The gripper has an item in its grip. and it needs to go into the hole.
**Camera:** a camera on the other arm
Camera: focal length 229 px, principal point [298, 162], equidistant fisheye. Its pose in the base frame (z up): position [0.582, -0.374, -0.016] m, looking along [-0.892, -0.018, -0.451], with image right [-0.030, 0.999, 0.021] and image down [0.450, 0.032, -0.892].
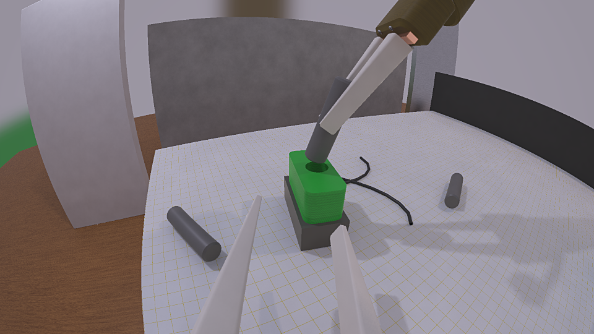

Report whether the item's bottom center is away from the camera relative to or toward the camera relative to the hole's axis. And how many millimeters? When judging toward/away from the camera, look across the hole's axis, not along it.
Unclear from this view: probably between 7.0 mm toward and 2.0 mm away. I'd look again from closer, or from another side.

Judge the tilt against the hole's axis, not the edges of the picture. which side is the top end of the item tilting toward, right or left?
right

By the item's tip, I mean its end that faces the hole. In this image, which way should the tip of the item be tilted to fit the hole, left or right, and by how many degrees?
Right, 18 degrees

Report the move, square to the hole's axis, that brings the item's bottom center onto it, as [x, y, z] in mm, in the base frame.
[0.3, 2.7, 0.0]

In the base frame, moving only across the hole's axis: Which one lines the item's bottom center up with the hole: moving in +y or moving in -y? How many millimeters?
2.7 mm +y

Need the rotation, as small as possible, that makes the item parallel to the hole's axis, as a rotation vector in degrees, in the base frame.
[18, -3, 0]
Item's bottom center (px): [314, 158]
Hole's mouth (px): [316, 166]
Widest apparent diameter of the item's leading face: 19 px
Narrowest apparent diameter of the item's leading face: 8 px
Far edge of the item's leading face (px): [315, 154]
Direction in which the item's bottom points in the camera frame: [-0.33, 0.81, 0.48]
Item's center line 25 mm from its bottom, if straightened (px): [315, 135]
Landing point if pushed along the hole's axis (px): [314, 166]
